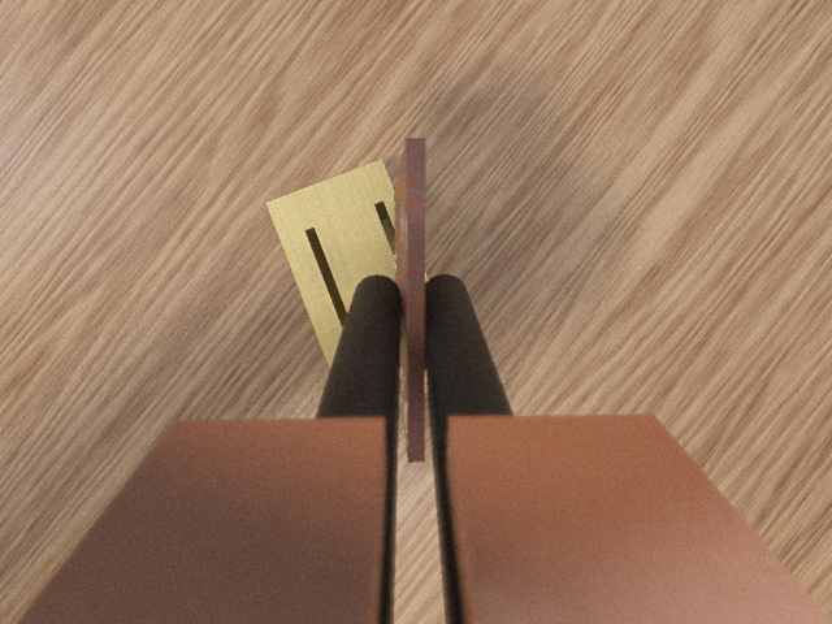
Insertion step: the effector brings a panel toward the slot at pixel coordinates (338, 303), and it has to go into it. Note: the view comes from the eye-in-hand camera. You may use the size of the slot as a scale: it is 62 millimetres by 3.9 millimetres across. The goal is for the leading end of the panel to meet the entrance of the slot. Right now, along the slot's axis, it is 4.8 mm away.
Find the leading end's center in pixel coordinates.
x=399, y=277

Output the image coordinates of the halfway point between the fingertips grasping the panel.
x=410, y=300

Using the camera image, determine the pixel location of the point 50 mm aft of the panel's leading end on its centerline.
x=407, y=292

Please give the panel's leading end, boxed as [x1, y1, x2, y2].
[394, 193, 404, 356]

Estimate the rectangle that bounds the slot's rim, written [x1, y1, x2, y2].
[304, 226, 371, 379]

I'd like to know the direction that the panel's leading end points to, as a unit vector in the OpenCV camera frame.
[-0.07, -0.16, 0.98]

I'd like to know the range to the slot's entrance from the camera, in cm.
16.5 cm

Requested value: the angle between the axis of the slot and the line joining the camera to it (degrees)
9 degrees

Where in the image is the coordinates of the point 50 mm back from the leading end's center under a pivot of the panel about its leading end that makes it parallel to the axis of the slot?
x=395, y=263

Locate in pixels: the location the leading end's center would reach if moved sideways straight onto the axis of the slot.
x=336, y=303

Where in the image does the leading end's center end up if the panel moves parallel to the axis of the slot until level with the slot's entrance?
x=399, y=278

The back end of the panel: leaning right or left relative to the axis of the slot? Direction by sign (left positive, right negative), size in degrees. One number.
-3

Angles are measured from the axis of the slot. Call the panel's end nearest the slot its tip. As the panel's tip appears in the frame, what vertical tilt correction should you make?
Tip tilted down

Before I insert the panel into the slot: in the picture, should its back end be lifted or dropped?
Lifted

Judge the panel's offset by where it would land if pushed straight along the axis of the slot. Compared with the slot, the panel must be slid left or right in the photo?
Left

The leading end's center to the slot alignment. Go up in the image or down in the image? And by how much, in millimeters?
Down, 9.7 mm

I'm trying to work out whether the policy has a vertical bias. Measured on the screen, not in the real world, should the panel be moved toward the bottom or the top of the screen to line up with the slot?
Bottom

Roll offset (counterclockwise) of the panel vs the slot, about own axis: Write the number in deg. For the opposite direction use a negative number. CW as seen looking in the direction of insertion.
-20

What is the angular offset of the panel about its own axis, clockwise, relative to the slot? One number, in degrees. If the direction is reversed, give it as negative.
20
